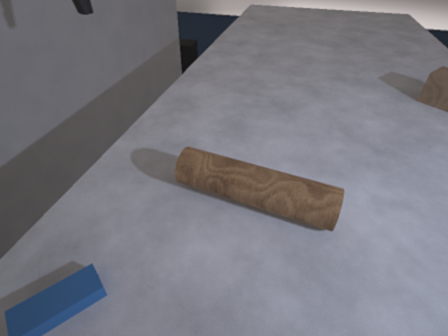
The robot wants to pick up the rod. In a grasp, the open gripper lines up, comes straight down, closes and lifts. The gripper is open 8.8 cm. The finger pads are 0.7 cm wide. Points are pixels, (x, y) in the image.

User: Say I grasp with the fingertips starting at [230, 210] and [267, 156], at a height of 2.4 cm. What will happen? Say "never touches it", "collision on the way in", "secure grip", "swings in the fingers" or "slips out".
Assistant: secure grip
